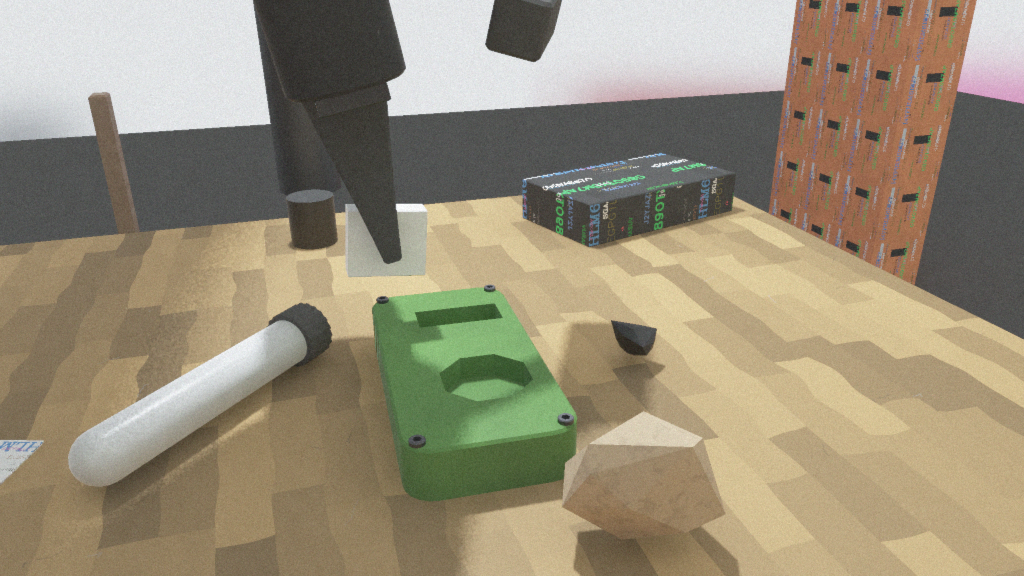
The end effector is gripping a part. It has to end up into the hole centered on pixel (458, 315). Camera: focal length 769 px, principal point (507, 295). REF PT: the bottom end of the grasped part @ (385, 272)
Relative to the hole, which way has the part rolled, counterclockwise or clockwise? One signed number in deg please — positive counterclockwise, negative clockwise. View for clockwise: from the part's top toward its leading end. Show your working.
Across its leading end, its midline runs from (346, 273) to (422, 271)
Matched to the hole, that would run from (346, 272) to (423, 271)
So it's rolled about 2° counterclockwise
Answer: 2
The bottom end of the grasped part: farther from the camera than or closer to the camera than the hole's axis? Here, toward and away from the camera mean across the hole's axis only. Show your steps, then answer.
Leading end at (385, 272), hole at (458, 315)
Gap along the axis ≈ 23.4 mm
Pushed straight in, it lands at (389, 321)
Its miss has a component of 2.5 px closer to the camera
Scale that way ≈ 0.97 px/mm
Offset = 2.5 / 0.97 = 2.6 mm
Answer: Closer
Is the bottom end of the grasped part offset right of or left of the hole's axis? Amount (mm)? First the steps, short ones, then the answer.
Leading end at (385, 272), hole at (458, 315)
Gap along the axis ≈ 23.4 mm
Pushed straight in, it lands at (389, 321)
Its miss has a component of 69.4 px left
Scale that way ≈ 2.28 px/mm
Offset = 69.4 / 2.28 = 30.4 mm
Answer: 30.4 mm left
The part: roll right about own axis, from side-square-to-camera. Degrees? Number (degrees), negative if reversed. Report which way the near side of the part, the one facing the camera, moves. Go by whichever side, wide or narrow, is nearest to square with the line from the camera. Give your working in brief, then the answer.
Across its leading end, its midline runs from (346, 273) to (422, 271)
Square to the camera, that would run from (346, 271) to (423, 272)
So it's rolled about 8° right
Answer: 8
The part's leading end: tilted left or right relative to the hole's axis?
Left
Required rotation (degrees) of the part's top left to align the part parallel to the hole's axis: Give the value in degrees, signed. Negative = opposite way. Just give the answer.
5
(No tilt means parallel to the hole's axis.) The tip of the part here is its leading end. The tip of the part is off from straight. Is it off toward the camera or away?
toward
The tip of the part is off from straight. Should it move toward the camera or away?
away
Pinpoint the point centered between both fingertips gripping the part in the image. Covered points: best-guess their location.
(390, 253)
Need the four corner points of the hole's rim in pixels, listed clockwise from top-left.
(414, 312), (494, 303), (503, 317), (419, 327)
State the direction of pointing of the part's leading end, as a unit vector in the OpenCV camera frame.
[-0.07, 0.93, 0.35]
